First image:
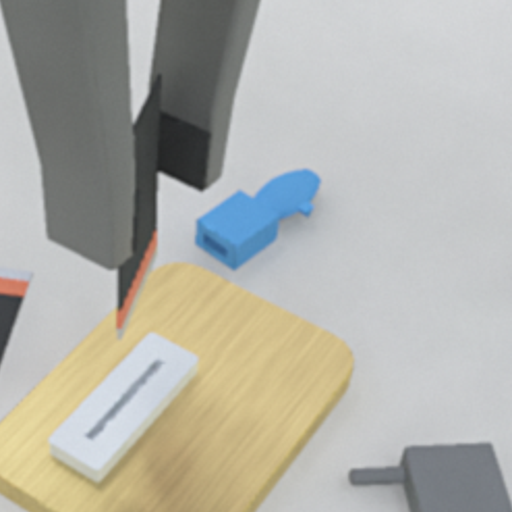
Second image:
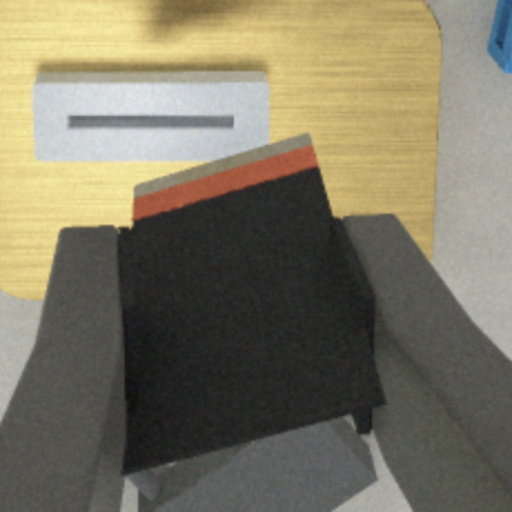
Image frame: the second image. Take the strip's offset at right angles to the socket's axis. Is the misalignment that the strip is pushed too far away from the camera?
No

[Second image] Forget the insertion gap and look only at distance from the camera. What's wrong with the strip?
Too close to the camera.

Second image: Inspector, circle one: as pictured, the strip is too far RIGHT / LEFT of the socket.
Right

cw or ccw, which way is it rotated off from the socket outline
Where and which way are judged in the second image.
ccw

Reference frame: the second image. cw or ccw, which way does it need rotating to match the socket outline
cw

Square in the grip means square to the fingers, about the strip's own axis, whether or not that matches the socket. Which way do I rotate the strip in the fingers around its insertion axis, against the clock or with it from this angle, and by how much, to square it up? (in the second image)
With the clock, 19°

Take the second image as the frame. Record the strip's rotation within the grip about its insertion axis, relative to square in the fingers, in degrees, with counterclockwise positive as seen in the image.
+19°

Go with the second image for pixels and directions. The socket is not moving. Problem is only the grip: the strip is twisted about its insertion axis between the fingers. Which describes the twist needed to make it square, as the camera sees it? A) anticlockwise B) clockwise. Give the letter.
B
